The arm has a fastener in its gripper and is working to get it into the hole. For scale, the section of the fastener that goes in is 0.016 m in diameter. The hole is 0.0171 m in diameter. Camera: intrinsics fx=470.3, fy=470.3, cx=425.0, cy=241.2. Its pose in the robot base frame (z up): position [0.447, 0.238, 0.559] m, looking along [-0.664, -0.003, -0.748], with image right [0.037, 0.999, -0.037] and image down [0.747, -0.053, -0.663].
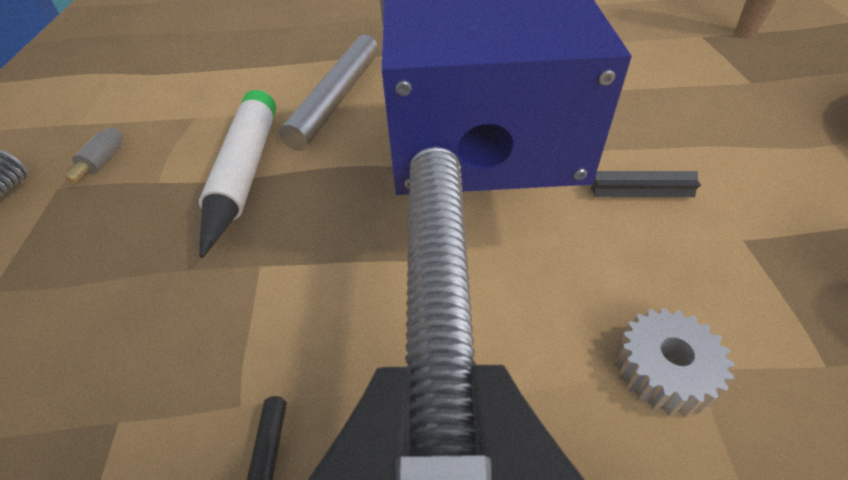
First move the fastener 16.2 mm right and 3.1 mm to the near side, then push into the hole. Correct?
Not yet. Swing the fastener's rear end 2.1° right, pivoting on its tip. Then make that move, and slide it straight in.
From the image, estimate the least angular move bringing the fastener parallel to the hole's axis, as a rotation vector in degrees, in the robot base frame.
[0, -2, 2]
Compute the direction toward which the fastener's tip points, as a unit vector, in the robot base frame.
[-1.00, 0.03, 0.03]
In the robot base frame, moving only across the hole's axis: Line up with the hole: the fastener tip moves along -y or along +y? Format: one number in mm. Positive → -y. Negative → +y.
-15.7
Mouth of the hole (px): (485, 147)
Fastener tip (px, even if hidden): (434, 166)
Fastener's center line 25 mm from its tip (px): (436, 225)
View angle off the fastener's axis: 41.3°
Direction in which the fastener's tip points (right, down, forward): [-0.01, -0.77, 0.64]
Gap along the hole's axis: 1.4 mm
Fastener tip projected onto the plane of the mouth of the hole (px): (434, 163)
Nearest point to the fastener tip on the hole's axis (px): (486, 150)
